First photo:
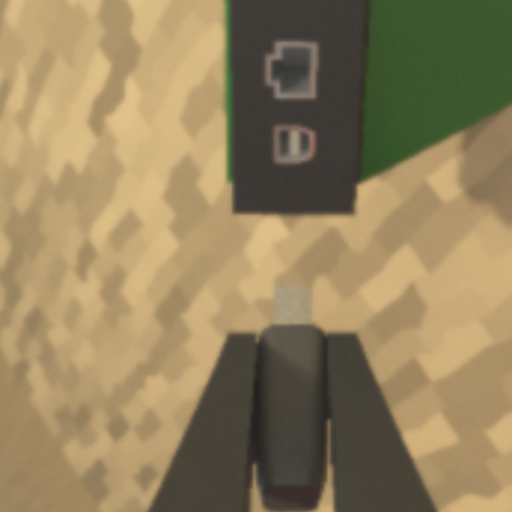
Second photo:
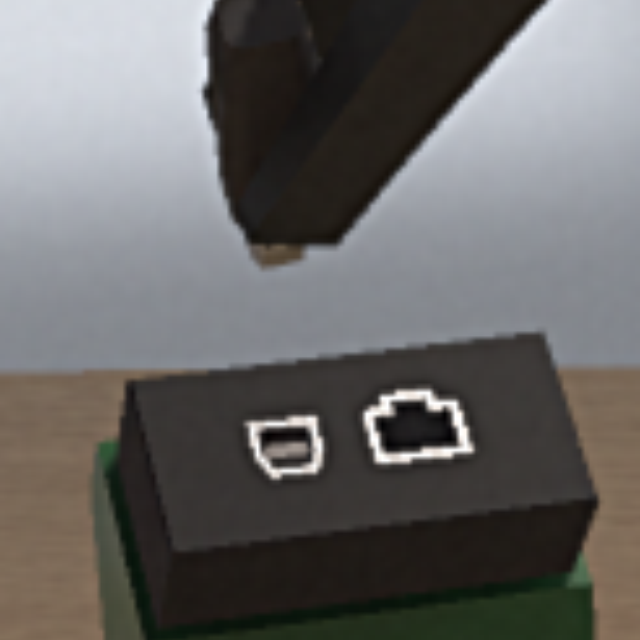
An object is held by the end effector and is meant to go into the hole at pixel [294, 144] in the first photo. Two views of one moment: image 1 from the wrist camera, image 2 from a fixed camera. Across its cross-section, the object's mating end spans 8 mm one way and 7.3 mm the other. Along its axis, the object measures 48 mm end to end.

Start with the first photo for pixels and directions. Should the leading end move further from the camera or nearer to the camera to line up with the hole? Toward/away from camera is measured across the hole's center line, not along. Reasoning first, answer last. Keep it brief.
The first photo: leading end at x=294, y=298, hole at x=294, y=144
The second photo: leading end at x=277, y=244, hole at x=287, y=447
Let g be the gap along the axis, d the offset away from the first photo's camera, and s the offset to the right in the first photo
s ≈ -0.2 mm
In the first photo it looks 31.6 mm out along the axis: 0.49 g + 0.87 d = 31.6
In the second photo it looks 26.0 mm out along the axis: 0.57 g - 0.35 d - 0.75 s = 26.0
Solving: g = 50.3 mm, d = 8.0 mm
Answer: nearer
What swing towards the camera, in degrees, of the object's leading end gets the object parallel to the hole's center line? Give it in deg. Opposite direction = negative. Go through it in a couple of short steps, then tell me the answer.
Leading end at x=294, y=298
30 mm back along its center line: x=291, y=418
If it were straight, that would be at x=294, y=399
The difference has a component of 20.1 px further from the camera
At about 3.87 px/mm, that's 20.1 / 3.87 = 5.2 mm
Its back end leans asin(5.2 / 30) = 10° that way, so its leading end points nearer to the camera
Answer: -10
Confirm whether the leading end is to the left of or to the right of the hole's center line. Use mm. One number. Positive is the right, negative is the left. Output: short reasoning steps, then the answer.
Leading end at x=294, y=298, hole at x=294, y=144
Gap along the axis ≈ 50.4 mm
Pushed straight in, it lands at x=293, y=172
Its miss has a component of 0.7 px to the left
Scale that way ≈ 4.08 px/mm
Offset = 0.7 / 4.08 = 0.2 mm
Answer: -0.2
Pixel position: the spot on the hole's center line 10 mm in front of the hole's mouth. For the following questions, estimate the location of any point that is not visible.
x=294, y=165
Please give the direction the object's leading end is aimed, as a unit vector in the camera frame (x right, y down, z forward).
[0.01, -0.64, 0.77]
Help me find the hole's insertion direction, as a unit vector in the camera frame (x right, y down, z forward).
[0.00, -0.50, 0.87]
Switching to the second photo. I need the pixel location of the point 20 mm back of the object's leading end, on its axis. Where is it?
x=270, y=152
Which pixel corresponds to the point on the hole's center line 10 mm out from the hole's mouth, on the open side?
x=296, y=408
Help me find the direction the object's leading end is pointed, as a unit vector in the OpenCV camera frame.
[0.06, 0.50, 0.87]
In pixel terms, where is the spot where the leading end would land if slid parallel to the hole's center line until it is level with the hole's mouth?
x=234, y=453
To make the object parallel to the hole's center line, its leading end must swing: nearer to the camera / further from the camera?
nearer
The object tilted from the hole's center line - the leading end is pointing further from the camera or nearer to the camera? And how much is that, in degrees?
3° further
